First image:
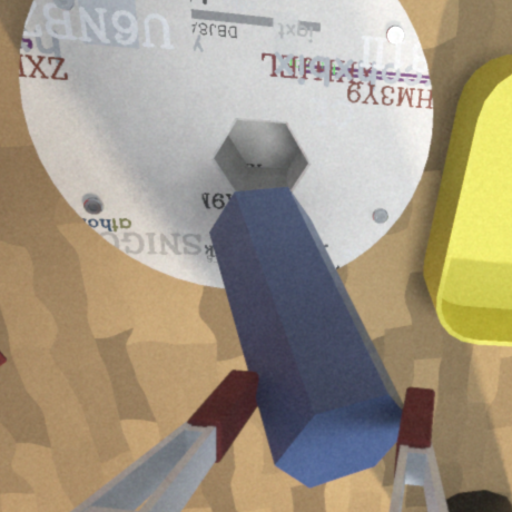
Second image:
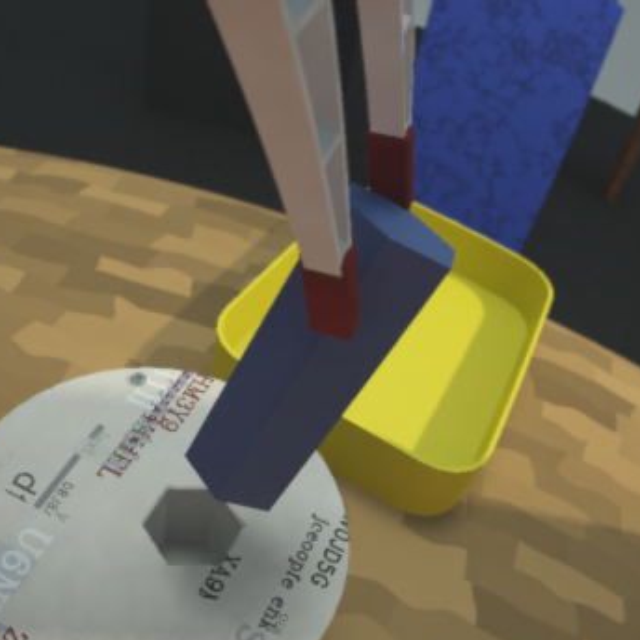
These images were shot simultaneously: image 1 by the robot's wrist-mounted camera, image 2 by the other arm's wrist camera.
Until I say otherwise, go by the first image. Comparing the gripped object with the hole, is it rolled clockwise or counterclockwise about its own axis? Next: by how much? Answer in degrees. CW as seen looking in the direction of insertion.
counterclockwise, 1 deg
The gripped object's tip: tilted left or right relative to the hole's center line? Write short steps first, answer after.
Tip at (262, 225)
50 mm back along its center line: (301, 324)
If it were straight, that would be at (249, 299)
The difference has a component of 57.5 px right
At about 3.65 px/mm, that's 57.5 / 3.65 = 15.8 mm
Its rear end leans asin(15.8 / 50) = 18° that way, so its tip points left
So: left
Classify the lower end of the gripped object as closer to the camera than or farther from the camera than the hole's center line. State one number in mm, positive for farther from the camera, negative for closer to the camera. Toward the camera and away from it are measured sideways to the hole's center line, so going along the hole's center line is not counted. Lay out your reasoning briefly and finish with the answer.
The first image: tip at (262, 225), hole at (261, 161)
The second image: tip at (236, 468), hole at (193, 524)
Let g be the gap along the axis, d the offset away from the first image's camera, and s the offset to the right in the first image
s ≈ 4.8 mm
In the first image it looks 21.7 mm out along the axis: 0.31 g + 0.95 d - 0.03 s = 21.7
In the second image it looks 19.1 mm out along the axis: 0.51 g - 0.47 d + 0.72 s = 19.1
Solving: g = 39.9 mm, d = 10.0 mm
So: 10.0
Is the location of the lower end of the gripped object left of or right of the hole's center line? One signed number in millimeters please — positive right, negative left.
4.8
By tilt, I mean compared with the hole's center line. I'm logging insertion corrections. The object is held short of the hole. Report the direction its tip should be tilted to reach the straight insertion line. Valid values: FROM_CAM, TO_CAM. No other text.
FROM_CAM
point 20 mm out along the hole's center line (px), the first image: (257, 177)
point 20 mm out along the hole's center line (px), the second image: (197, 494)
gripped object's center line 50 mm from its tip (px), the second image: (317, 347)
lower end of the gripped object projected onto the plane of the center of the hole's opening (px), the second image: (223, 531)
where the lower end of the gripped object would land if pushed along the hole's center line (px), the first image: (269, 187)
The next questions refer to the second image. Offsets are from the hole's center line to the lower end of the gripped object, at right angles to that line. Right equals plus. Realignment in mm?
-11.1 mm
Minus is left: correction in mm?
-11.1 mm
